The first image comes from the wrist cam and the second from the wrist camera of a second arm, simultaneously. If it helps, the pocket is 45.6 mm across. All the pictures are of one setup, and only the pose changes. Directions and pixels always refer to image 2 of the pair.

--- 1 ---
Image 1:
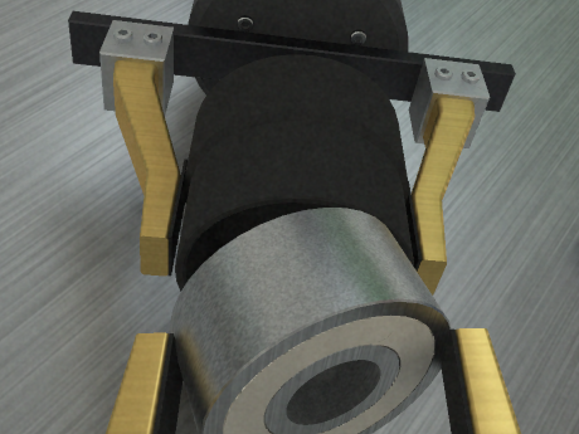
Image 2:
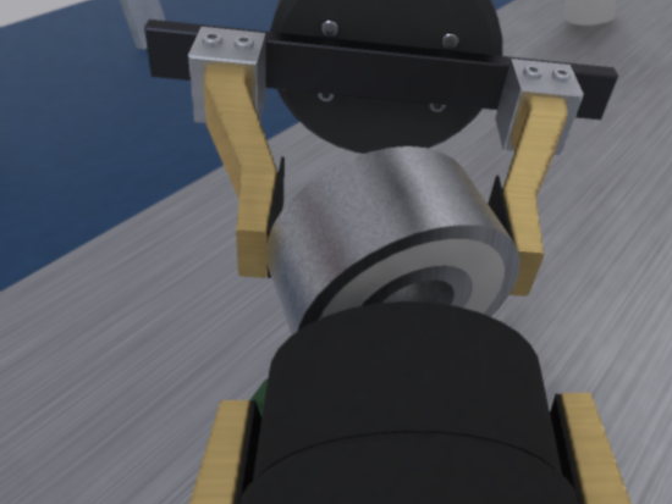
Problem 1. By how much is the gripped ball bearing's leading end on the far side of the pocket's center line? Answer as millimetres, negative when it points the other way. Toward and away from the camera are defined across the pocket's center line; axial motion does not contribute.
-8.2

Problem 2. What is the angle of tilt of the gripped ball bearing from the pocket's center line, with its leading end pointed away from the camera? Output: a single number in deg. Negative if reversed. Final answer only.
+4

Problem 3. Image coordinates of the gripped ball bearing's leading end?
[412, 310]

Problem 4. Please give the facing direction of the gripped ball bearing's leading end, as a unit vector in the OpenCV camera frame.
[0.37, 0.69, -0.62]

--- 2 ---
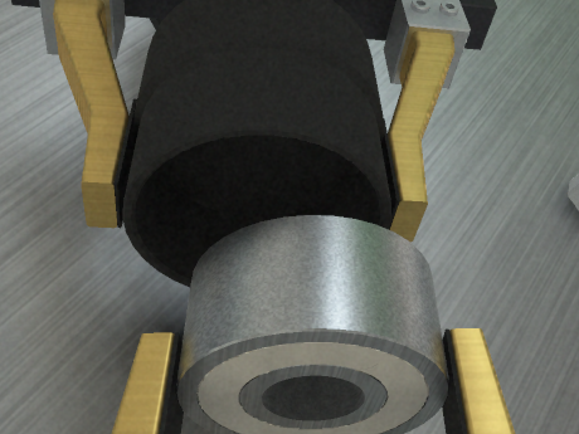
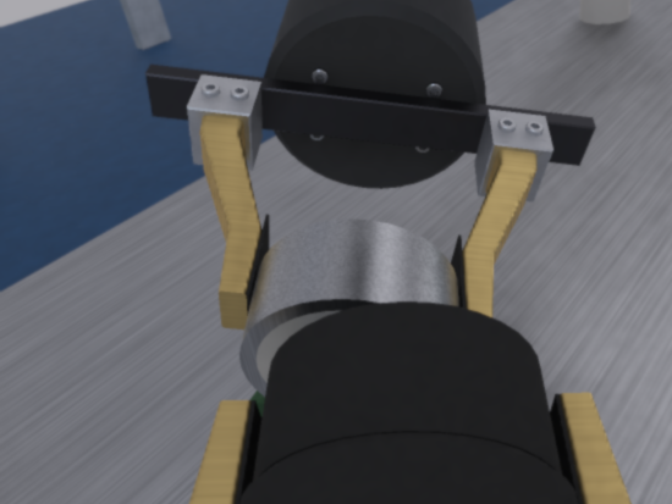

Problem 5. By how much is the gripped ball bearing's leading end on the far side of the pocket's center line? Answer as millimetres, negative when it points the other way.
+8.9

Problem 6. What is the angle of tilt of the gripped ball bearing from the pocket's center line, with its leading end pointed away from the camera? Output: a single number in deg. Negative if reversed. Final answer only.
-1

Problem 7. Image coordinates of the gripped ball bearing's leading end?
[351, 368]

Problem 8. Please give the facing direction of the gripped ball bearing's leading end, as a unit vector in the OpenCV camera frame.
[-0.03, 0.69, -0.72]

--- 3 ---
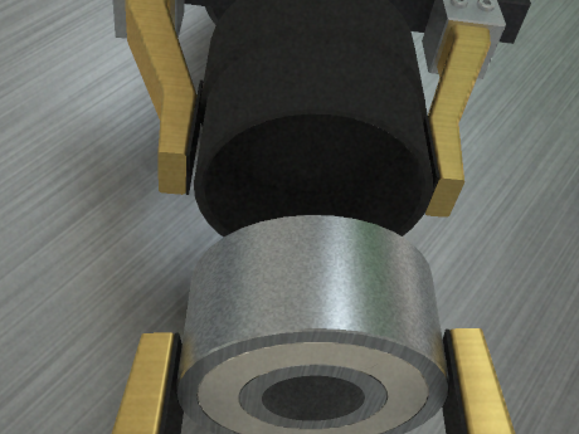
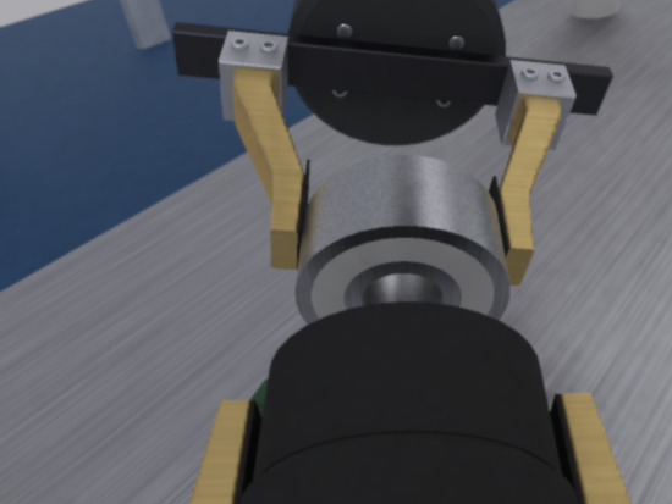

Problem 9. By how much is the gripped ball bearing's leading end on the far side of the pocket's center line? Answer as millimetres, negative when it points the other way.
+2.7

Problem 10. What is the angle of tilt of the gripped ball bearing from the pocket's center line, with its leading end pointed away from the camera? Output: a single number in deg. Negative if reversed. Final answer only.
0

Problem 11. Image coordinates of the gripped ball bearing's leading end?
[402, 299]

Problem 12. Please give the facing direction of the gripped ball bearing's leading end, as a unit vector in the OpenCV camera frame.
[0.01, 0.71, -0.71]

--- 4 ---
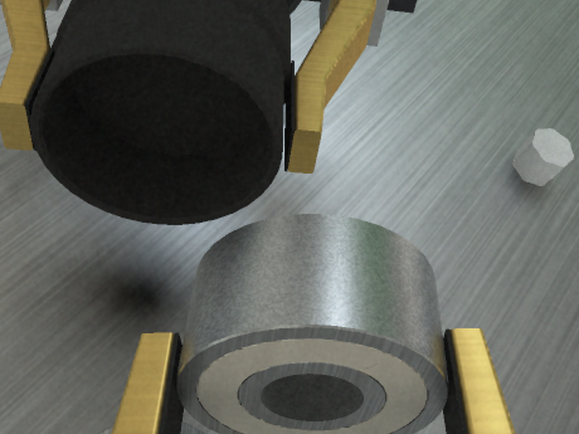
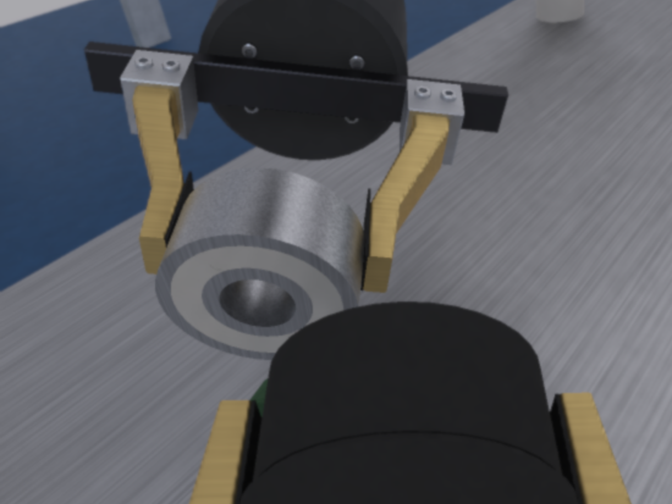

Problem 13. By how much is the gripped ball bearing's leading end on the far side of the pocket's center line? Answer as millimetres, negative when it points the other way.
+13.7

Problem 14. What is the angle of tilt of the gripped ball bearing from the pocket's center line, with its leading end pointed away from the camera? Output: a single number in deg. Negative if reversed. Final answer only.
0

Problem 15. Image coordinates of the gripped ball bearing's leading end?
[257, 304]

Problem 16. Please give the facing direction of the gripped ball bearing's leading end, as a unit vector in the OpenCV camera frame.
[-0.04, 0.70, -0.71]
